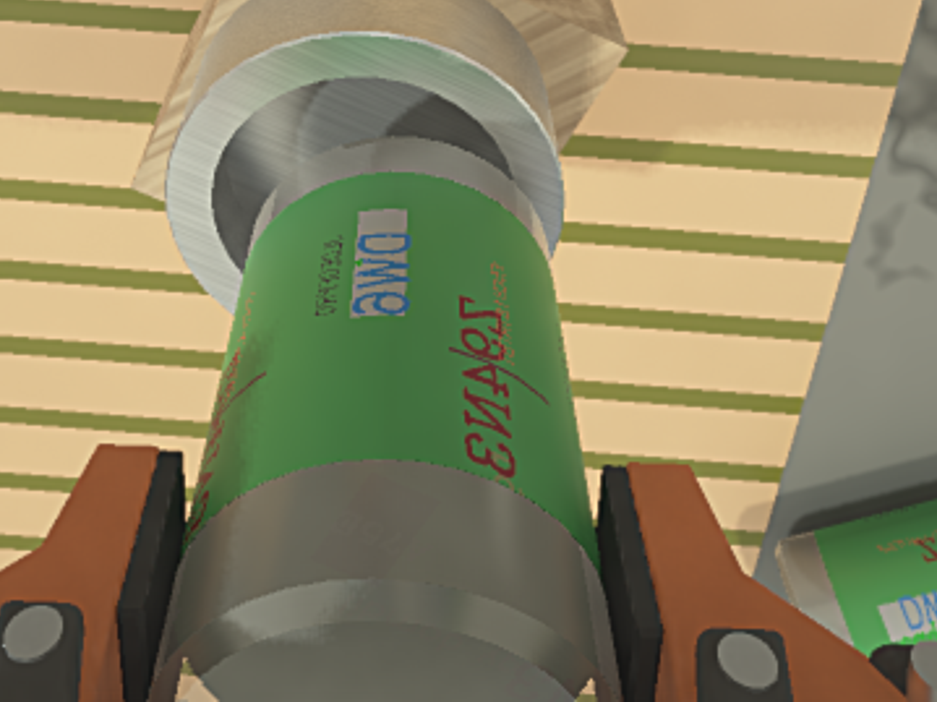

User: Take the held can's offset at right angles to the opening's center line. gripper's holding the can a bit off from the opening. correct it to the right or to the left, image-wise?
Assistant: to the left

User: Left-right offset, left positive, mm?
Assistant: -5 mm

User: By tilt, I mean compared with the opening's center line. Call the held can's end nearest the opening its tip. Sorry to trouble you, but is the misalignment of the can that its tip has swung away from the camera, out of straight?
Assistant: Yes

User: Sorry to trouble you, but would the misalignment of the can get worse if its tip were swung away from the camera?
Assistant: Yes

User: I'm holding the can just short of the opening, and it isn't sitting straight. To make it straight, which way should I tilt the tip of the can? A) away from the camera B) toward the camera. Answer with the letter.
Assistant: B

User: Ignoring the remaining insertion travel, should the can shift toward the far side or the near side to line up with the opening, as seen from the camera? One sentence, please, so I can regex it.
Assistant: It should shift toward the near side.
